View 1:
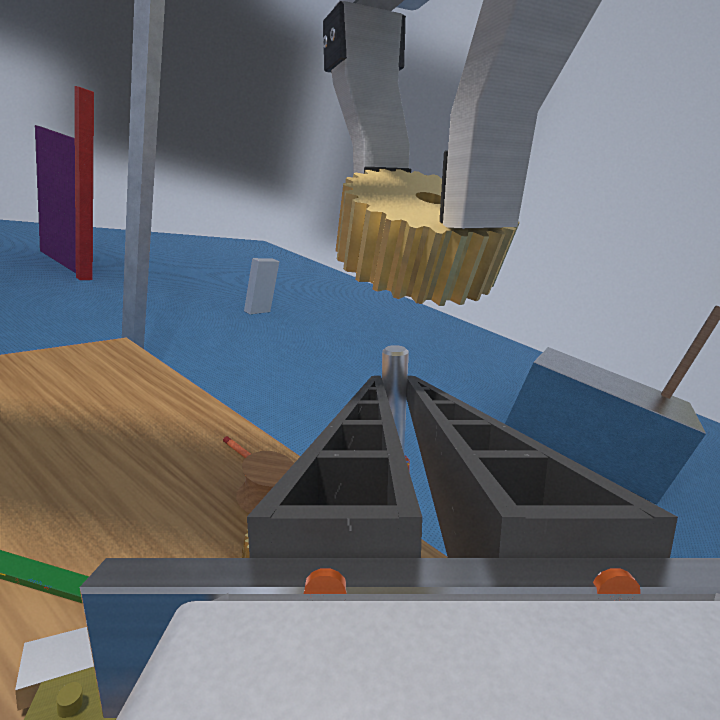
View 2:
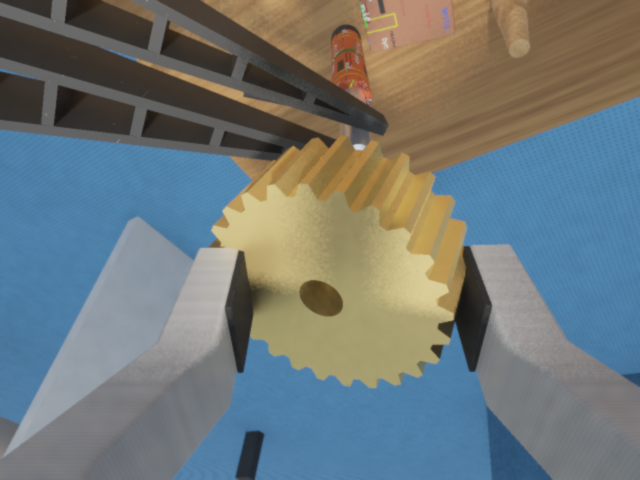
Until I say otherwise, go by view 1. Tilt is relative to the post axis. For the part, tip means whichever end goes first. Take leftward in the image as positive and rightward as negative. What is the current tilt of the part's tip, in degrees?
11°
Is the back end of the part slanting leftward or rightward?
It slants rightward.
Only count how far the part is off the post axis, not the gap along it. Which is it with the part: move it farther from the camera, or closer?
Move it closer to the camera, 0.7 mm.
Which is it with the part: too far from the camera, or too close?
Too far from the camera, 0.7 mm.
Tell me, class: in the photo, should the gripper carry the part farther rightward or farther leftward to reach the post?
It should carry it farther leftward.
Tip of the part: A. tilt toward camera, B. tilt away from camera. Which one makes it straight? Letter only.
A
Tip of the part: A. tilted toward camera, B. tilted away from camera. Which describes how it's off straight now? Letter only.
B
